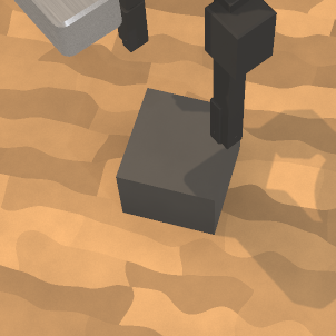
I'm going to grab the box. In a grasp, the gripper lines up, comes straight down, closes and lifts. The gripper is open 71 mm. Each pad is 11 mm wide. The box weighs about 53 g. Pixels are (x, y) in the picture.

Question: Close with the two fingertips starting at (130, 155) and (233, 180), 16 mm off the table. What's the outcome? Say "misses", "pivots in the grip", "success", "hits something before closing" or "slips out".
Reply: success
